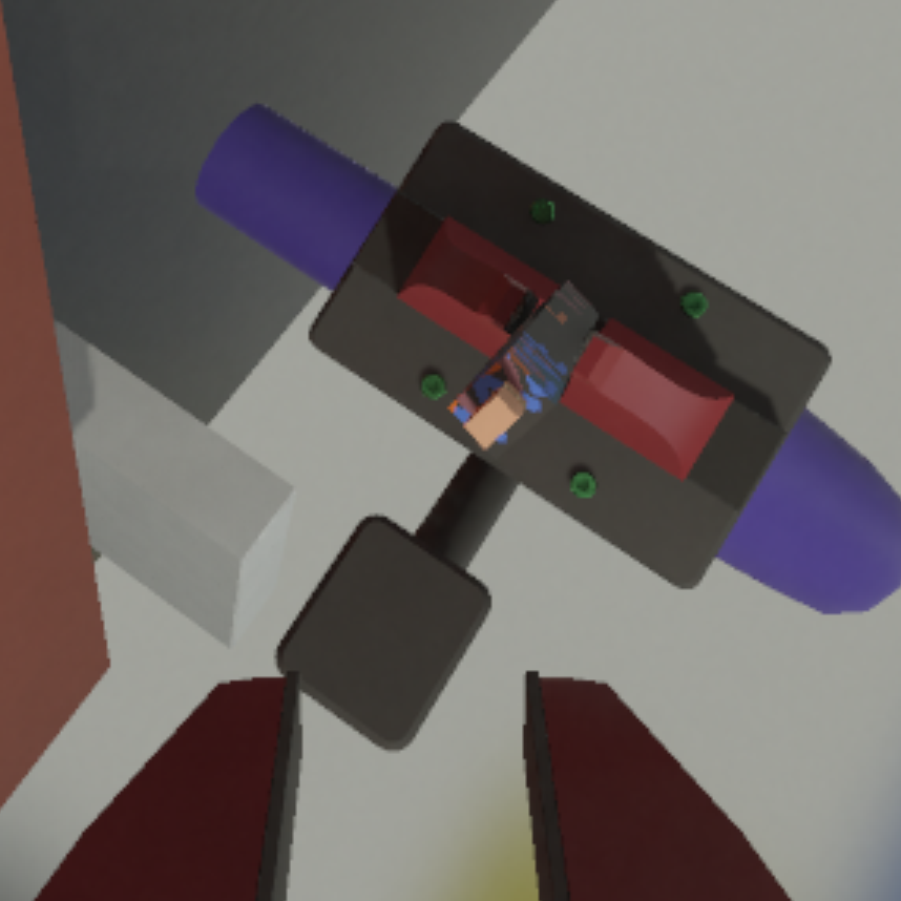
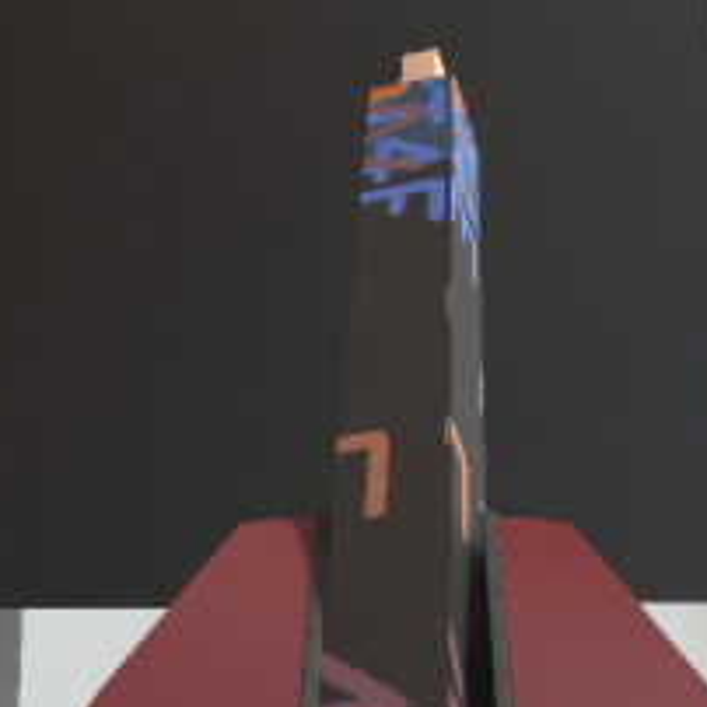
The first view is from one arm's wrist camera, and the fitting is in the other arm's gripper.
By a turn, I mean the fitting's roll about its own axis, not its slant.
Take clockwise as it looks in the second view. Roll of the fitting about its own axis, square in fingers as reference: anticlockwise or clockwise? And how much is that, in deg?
anticlockwise, 16°
